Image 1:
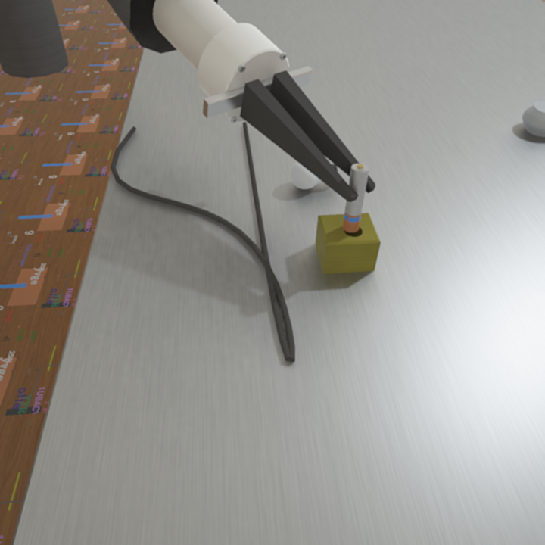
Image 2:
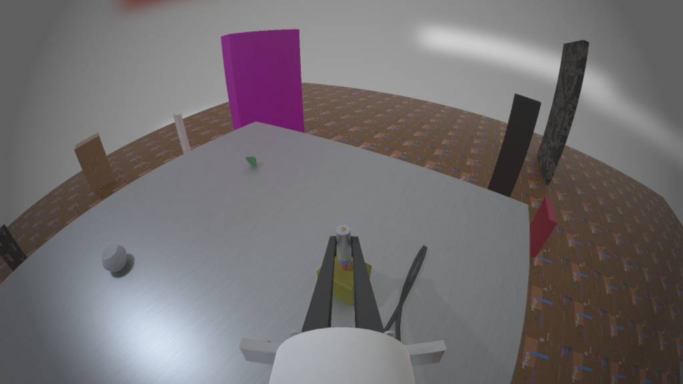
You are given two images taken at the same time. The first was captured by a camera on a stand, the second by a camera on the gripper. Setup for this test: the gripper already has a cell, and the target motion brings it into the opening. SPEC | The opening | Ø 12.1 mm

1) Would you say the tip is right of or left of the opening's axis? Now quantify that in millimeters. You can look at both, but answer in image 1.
Left, 2.1 mm
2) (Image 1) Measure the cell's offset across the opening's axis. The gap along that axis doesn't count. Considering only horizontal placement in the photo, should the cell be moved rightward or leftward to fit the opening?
It should be moved rightward.
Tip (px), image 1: [350, 228]
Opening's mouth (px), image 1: [353, 230]
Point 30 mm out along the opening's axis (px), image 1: [359, 192]
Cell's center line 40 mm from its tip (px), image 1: [359, 173]
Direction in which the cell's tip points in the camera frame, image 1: [-0.02, 0.75, 0.66]
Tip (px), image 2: [345, 265]
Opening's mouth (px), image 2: [345, 263]
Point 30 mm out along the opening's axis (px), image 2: [345, 239]
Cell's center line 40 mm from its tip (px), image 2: [343, 233]
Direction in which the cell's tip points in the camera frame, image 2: [0.04, 0.80, 0.60]
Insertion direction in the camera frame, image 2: [0.00, 0.82, 0.58]
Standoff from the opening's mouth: 0.7 mm
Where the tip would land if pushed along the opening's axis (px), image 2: [345, 265]
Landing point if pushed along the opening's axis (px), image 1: [350, 228]
